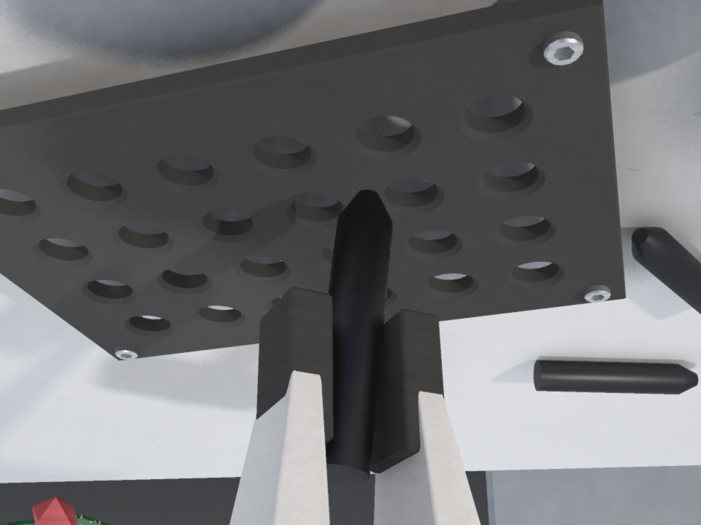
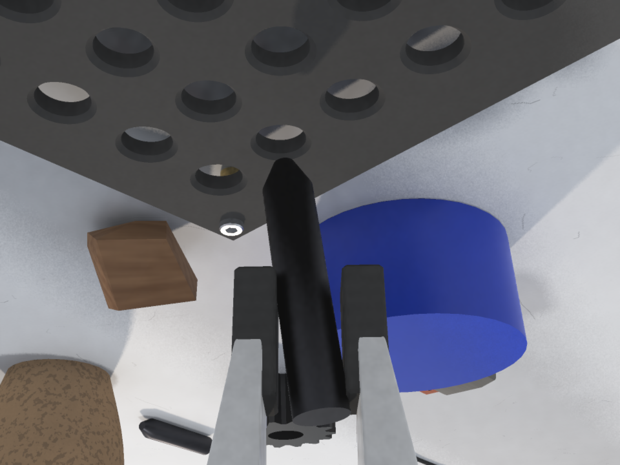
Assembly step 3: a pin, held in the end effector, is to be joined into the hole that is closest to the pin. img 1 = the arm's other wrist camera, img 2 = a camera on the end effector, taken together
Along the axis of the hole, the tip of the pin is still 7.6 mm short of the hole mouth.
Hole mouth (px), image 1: [385, 138]
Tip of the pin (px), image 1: [368, 196]
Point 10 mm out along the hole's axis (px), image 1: [386, 194]
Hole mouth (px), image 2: [281, 143]
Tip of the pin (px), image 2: [283, 163]
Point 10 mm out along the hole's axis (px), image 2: [282, 191]
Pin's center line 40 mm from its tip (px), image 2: [318, 395]
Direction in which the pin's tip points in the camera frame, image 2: [-0.14, -0.86, 0.48]
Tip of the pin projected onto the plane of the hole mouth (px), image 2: [282, 126]
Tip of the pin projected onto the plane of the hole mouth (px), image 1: [368, 155]
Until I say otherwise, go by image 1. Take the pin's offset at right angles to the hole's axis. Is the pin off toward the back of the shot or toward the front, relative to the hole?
Toward the back
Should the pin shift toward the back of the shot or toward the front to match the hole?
Toward the front
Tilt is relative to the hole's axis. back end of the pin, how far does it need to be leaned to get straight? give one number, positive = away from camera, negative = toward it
+2.2°
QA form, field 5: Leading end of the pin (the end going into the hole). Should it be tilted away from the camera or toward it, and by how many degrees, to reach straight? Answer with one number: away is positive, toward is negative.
-2.2°
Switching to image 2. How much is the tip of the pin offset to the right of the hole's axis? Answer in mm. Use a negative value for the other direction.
0.4
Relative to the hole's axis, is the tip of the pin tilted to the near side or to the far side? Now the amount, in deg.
Far side, 0.6 deg
